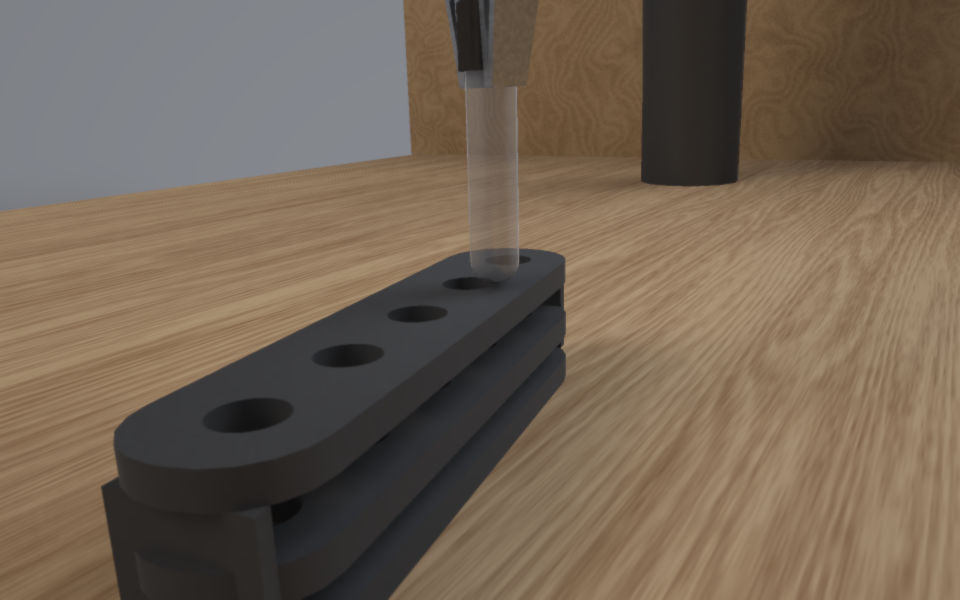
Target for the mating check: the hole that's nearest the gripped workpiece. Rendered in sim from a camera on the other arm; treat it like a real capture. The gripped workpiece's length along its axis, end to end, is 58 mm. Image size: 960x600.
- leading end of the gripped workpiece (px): (495, 282)
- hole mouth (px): (468, 283)
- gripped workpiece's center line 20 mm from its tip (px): (493, 191)
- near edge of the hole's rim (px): (468, 289)
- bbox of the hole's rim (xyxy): [442, 277, 495, 289]
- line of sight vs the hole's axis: 76.4°
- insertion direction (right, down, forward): [0.03, 0.97, 0.26]
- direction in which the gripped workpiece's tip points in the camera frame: [0.03, 0.97, 0.25]
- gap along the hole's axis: 0.07 cm
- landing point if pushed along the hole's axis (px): (495, 286)
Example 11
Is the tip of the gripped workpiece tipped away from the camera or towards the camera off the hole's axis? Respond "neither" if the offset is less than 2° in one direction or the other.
neither
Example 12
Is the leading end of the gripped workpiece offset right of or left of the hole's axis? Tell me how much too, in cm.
0.59 cm right
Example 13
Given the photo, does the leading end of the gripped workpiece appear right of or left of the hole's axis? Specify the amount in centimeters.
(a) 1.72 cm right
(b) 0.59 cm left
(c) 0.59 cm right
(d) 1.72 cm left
c
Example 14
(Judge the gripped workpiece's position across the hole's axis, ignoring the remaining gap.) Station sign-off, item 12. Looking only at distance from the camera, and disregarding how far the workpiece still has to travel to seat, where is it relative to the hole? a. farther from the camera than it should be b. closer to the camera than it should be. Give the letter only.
b
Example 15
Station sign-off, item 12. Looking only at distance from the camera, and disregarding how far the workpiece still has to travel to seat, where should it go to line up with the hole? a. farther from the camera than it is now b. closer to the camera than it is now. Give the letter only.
a
